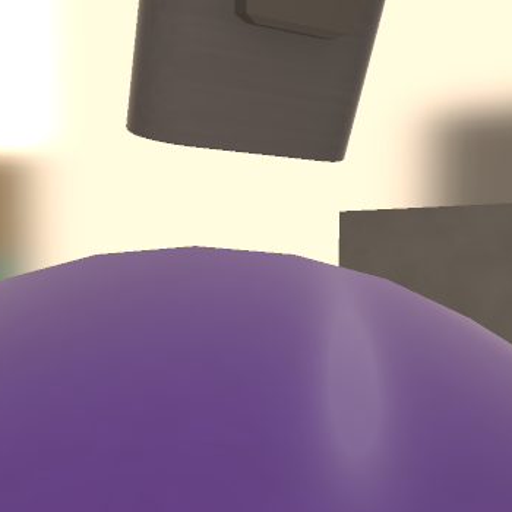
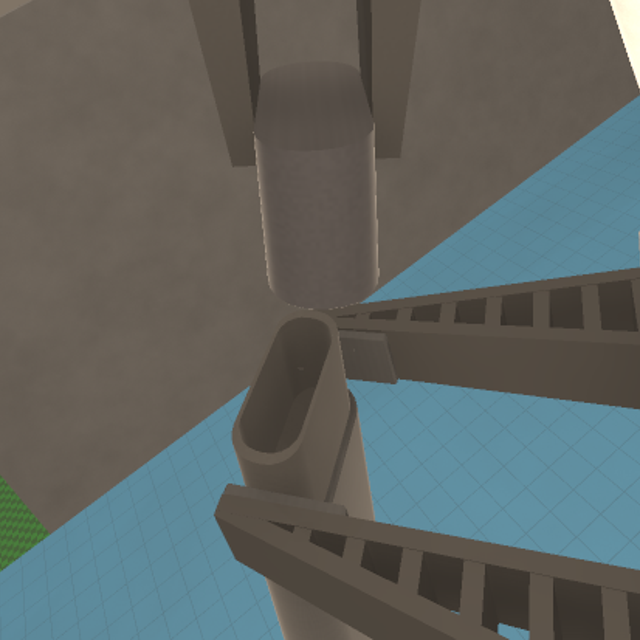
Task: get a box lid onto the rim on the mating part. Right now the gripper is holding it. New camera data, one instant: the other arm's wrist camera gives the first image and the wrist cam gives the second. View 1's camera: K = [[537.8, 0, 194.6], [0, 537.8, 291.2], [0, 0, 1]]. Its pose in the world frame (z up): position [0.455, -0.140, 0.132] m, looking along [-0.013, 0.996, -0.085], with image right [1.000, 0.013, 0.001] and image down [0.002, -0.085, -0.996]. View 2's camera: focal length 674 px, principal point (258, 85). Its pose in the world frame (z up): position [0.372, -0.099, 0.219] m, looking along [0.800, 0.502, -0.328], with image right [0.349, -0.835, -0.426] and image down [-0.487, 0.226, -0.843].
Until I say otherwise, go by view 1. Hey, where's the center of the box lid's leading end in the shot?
(238, 144)
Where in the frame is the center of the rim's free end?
(194, 287)
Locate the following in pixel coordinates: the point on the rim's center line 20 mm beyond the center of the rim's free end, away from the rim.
(194, 195)
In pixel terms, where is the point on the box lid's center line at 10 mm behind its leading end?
(249, 86)
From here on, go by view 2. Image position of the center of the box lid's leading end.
(320, 237)
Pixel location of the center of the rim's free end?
(288, 378)
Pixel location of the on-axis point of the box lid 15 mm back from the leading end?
(315, 164)
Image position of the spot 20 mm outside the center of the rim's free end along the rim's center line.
(272, 306)
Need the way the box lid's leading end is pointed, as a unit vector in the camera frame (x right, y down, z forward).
[0.09, 0.94, 0.34]
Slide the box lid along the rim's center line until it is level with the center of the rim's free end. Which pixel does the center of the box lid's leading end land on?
(339, 353)
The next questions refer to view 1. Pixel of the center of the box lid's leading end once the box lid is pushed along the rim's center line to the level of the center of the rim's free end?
(234, 302)
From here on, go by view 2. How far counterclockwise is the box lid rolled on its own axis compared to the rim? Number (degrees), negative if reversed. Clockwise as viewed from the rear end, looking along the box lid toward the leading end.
+19
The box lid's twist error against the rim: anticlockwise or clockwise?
The twist error is anticlockwise.
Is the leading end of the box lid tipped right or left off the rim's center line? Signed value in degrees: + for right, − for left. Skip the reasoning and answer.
-5
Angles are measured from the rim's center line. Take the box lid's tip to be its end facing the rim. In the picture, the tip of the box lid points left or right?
left
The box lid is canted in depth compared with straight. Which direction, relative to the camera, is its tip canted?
Toward the camera
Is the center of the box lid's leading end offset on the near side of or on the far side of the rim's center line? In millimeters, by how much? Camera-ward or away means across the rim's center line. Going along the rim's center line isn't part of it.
3.5 mm to the far side
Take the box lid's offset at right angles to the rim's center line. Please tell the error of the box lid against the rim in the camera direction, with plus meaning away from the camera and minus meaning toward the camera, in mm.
+3.5 mm
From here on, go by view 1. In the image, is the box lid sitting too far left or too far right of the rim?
Right
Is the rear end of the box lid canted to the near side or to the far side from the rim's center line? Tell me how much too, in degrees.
1° to the near side
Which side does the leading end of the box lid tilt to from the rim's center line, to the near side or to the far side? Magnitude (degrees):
1° to the far side
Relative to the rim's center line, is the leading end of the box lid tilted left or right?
left
